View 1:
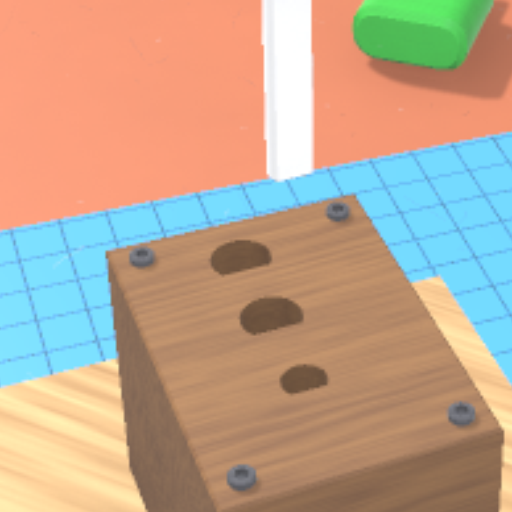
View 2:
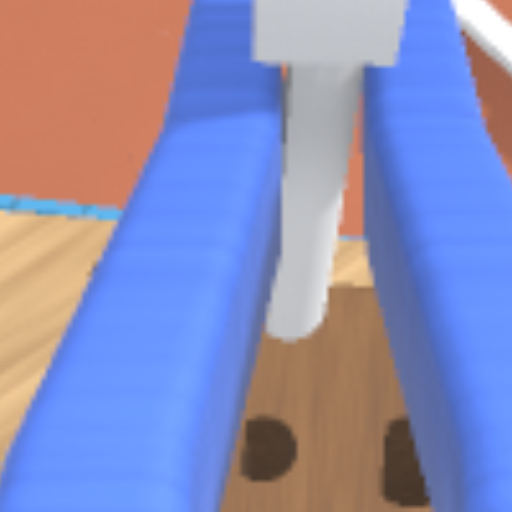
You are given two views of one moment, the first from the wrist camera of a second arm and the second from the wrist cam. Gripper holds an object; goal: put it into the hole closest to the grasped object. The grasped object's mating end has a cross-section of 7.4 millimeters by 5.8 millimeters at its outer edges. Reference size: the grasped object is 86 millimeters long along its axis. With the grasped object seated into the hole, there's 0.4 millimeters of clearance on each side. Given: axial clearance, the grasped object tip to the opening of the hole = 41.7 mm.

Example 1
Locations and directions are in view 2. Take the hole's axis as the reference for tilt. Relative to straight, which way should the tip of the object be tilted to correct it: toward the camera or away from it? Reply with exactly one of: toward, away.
toward
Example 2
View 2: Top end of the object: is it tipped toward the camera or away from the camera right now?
toward
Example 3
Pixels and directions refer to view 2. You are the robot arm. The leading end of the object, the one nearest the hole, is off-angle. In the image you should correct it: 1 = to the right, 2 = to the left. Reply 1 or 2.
1
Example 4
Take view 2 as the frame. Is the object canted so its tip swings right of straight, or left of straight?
Left
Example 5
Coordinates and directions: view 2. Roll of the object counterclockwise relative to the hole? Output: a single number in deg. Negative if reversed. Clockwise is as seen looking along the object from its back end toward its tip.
6
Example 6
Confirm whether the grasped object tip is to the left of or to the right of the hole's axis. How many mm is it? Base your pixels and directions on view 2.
3.6 mm right
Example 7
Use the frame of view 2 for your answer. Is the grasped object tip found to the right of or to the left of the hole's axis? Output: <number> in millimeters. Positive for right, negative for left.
3.6
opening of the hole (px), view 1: [304, 380]
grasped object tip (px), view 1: [290, 172]
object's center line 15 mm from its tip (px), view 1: [288, 90]
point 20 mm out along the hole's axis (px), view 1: [301, 290]
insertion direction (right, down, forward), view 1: [-0.06, 0.82, 0.58]
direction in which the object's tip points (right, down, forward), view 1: [-0.07, 0.85, 0.52]
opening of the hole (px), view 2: [262, 448]
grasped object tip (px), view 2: [288, 306]
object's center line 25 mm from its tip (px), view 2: [300, 202]
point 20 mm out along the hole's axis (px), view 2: [258, 385]
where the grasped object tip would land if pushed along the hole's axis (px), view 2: [293, 450]
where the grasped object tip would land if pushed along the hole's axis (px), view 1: [296, 367]
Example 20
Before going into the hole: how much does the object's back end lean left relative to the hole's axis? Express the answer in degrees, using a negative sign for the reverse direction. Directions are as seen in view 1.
-1
